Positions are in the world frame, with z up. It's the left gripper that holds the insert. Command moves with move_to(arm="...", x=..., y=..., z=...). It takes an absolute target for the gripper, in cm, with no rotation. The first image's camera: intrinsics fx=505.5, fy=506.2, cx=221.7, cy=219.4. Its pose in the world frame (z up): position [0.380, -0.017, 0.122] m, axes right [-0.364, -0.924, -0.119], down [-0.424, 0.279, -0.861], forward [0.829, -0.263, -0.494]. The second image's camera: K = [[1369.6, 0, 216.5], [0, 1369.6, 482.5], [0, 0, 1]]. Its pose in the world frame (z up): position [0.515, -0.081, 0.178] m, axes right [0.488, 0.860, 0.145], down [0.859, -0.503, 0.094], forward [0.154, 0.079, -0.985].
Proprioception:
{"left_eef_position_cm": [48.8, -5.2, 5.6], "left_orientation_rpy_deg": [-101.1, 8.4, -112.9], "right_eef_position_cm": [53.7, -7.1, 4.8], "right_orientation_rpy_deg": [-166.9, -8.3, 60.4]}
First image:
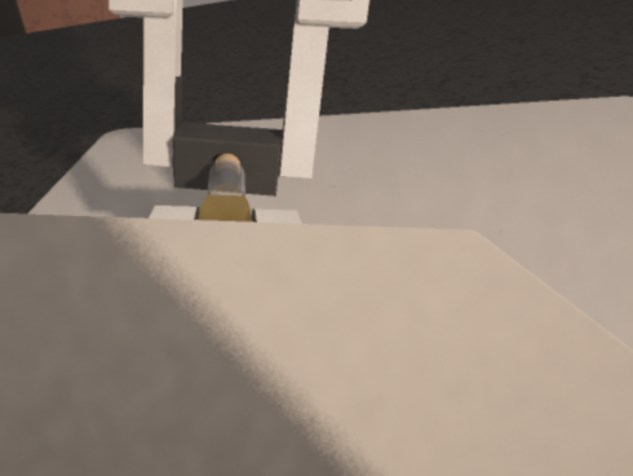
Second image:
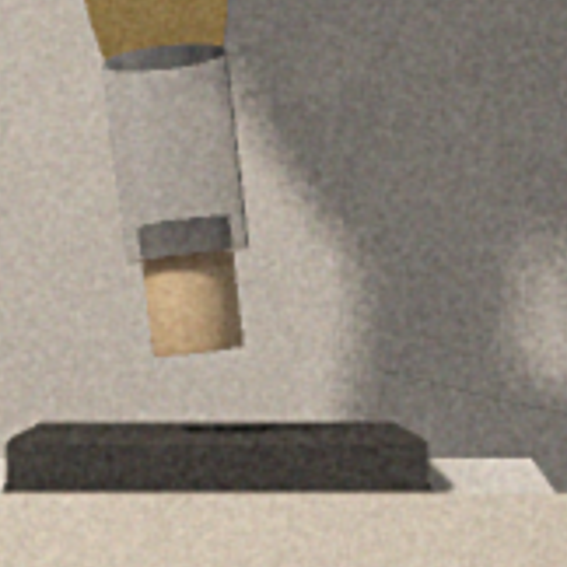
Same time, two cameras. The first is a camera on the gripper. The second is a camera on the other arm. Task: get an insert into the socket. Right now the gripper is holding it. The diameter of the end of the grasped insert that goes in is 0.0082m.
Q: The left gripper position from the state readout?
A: [48.8, -5.2, 5.6]

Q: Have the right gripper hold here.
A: move_to(arm="right", x=53.7, y=-7.1, z=4.8)
